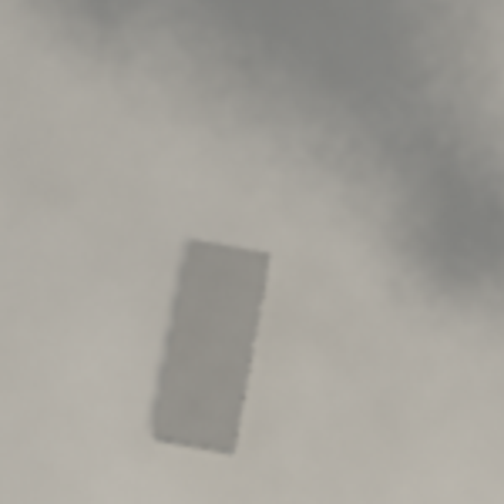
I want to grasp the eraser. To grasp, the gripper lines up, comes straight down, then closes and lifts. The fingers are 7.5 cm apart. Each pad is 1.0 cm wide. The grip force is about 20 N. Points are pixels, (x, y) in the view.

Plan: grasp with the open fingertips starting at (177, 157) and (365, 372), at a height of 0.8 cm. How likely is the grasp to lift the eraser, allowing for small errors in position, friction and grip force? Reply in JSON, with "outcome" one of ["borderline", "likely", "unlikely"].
{"outcome": "unlikely"}
